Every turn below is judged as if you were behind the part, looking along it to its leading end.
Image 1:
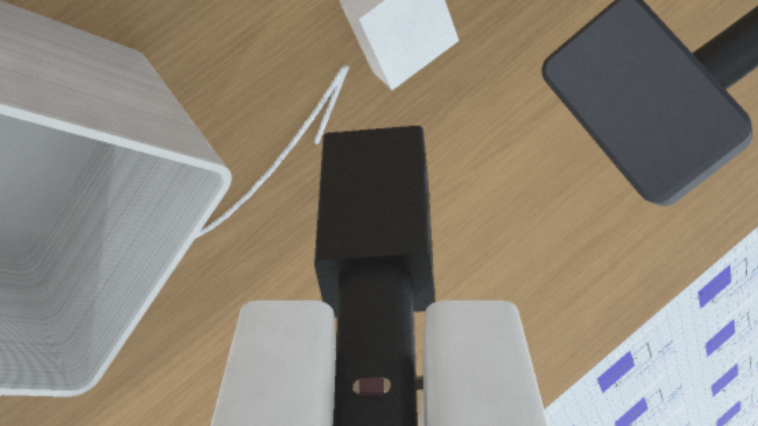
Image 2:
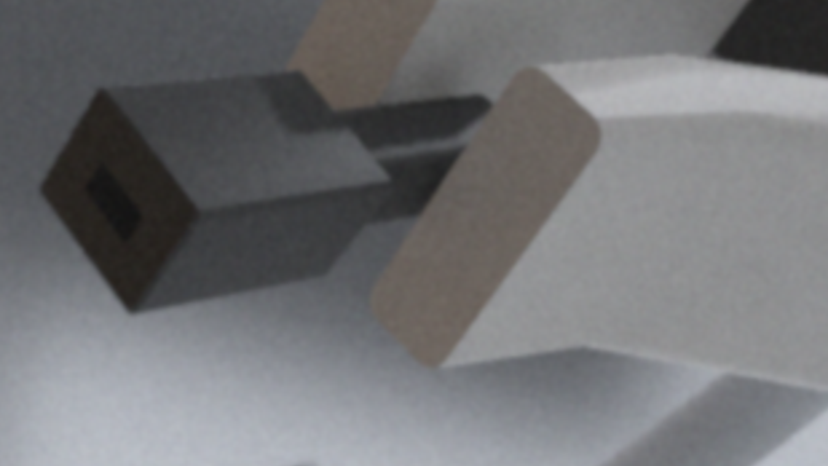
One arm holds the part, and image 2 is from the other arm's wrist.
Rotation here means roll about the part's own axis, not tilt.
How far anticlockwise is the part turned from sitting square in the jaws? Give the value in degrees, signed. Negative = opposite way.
+6
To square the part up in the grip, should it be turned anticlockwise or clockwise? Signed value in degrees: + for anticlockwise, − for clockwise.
-6
